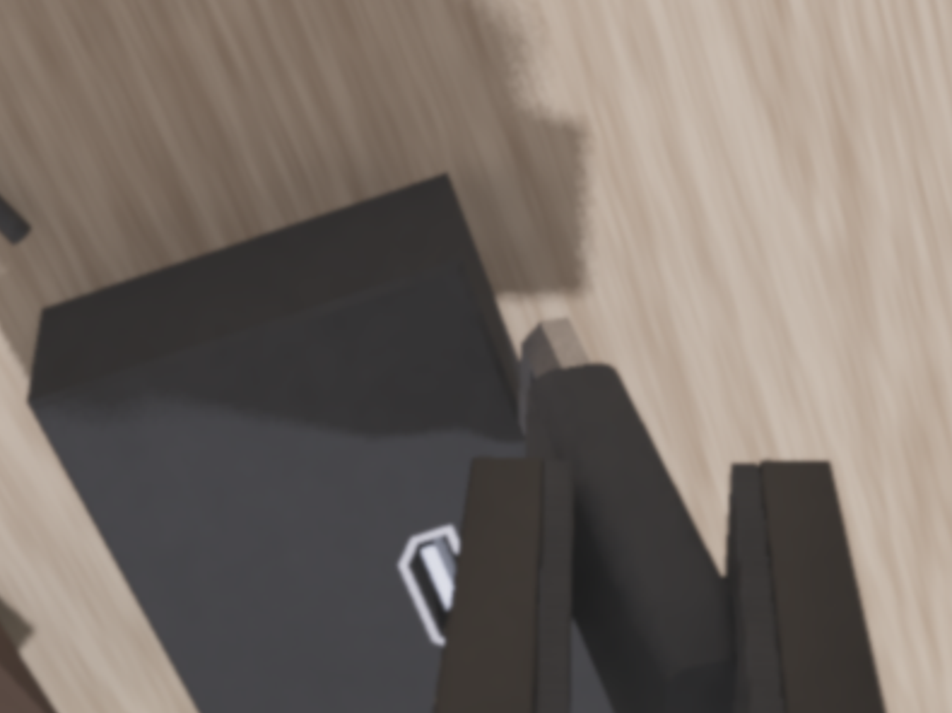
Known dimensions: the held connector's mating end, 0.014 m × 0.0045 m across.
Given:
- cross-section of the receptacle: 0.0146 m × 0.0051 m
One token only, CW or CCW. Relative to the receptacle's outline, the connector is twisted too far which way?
CW

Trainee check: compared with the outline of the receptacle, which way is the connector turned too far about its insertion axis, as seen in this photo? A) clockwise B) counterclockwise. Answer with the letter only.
A

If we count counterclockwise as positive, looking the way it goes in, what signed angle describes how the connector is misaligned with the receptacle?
-18°

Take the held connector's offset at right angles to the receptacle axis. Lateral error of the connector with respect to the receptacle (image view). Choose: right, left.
Right

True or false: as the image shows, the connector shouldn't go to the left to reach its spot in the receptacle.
False

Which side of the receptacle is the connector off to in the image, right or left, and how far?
Right, 12.5 mm

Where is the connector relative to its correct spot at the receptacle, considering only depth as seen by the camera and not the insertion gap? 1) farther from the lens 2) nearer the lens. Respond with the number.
2

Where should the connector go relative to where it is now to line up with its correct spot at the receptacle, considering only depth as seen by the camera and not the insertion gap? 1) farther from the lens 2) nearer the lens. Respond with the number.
1

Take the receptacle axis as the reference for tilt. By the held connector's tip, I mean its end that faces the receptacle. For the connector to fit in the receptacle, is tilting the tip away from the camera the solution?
Yes

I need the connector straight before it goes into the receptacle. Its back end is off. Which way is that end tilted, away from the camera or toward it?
Away from the camera.

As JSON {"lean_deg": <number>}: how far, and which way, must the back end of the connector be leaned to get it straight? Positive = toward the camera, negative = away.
{"lean_deg": 7}

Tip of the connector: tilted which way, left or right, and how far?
9° to the left

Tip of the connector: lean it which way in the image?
Right

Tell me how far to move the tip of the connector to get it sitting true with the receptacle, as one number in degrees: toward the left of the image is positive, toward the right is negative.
-9°
